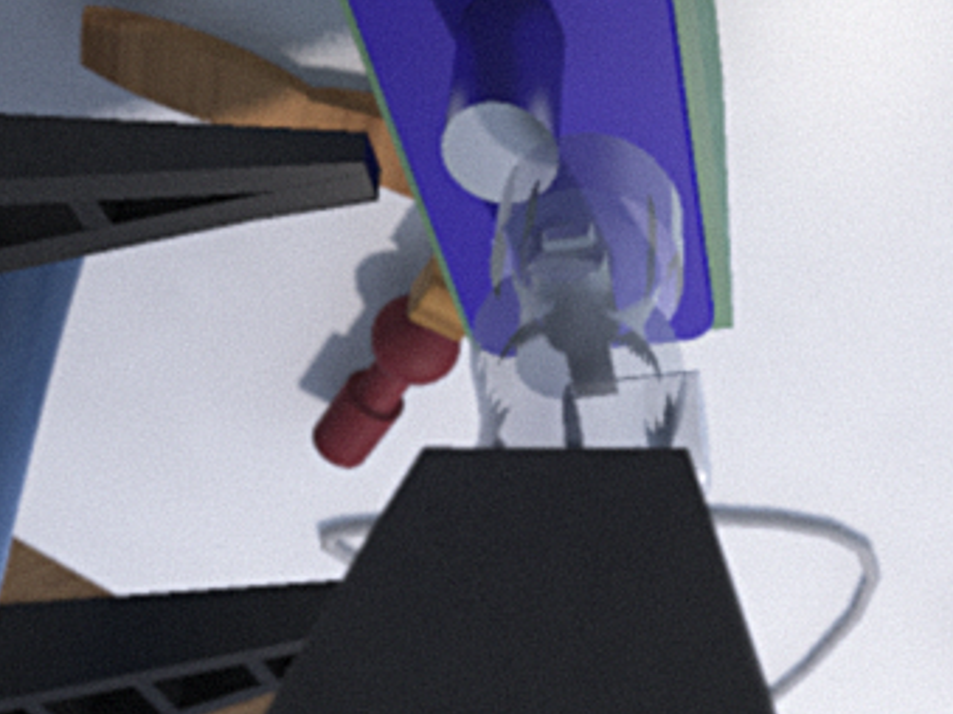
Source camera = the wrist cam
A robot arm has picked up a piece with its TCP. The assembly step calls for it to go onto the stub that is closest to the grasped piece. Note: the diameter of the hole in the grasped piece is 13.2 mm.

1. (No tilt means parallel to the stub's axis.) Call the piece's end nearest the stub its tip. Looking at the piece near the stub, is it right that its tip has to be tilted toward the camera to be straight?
Yes
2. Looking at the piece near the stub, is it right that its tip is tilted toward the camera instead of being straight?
No
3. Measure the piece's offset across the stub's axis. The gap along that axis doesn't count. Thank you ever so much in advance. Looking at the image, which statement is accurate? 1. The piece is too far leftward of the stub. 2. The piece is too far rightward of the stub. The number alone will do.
2
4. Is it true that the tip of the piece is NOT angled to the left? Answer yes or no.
yes
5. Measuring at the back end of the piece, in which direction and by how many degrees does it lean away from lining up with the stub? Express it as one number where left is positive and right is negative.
+2°
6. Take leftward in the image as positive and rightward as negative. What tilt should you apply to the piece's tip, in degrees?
2°
